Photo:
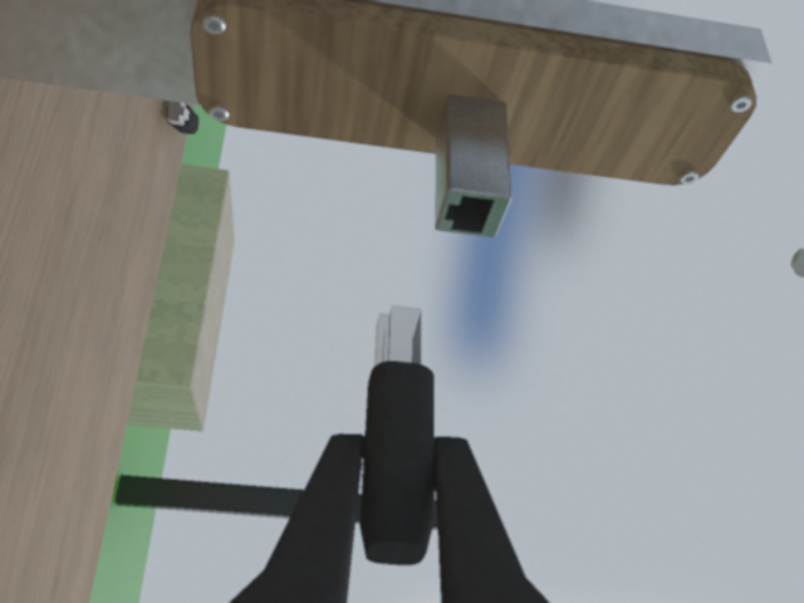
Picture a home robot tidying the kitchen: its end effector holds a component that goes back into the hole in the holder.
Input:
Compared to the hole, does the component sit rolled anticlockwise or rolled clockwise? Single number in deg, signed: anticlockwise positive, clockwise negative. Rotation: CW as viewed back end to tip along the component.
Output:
-1
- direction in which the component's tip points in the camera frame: [0.01, -0.78, 0.63]
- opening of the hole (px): [472, 215]
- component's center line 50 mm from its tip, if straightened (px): [393, 550]
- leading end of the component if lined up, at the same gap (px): [473, 299]
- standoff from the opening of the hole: 23 mm
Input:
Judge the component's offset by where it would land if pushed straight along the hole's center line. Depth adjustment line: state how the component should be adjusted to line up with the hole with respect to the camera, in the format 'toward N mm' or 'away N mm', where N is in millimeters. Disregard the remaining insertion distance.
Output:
toward 9 mm
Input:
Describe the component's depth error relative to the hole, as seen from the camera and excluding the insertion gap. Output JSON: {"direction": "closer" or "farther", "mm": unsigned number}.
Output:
{"direction": "farther", "mm": 9}
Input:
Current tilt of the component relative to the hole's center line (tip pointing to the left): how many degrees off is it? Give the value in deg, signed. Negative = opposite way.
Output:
+1
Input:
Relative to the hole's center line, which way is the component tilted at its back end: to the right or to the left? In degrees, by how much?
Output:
right, 1°
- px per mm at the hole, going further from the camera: 2.8
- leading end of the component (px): [402, 321]
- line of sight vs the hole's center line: 51°
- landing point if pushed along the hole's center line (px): [405, 239]
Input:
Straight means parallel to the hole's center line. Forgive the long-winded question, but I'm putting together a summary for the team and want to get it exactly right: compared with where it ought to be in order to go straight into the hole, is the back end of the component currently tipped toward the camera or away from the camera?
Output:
Toward
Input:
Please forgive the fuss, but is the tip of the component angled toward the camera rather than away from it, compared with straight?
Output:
No
